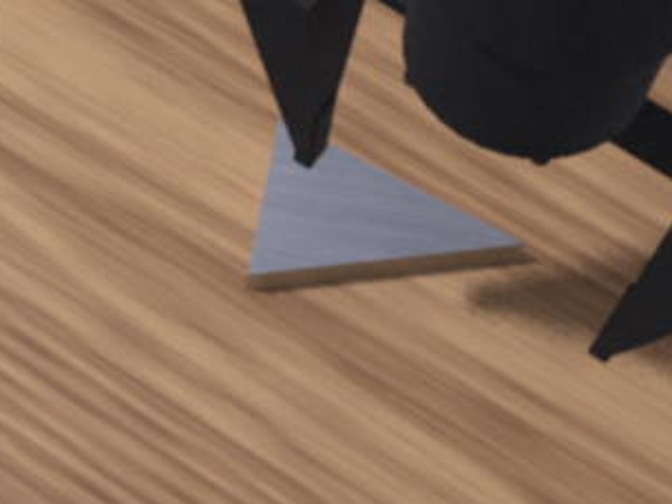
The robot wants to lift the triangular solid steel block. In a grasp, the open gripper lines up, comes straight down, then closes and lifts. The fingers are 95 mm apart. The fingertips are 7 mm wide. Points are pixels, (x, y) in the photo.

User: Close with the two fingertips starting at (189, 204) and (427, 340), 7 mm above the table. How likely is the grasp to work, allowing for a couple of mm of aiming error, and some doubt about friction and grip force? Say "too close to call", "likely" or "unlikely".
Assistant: unlikely
